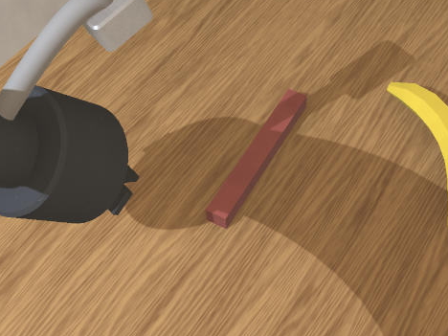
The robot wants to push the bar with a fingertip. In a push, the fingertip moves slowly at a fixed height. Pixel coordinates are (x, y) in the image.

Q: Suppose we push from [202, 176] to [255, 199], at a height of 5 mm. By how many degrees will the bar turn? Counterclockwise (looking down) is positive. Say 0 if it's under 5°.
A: 24

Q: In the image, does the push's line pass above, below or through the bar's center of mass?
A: Below it

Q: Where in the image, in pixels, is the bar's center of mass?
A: [259, 154]

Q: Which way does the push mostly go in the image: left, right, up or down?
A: right
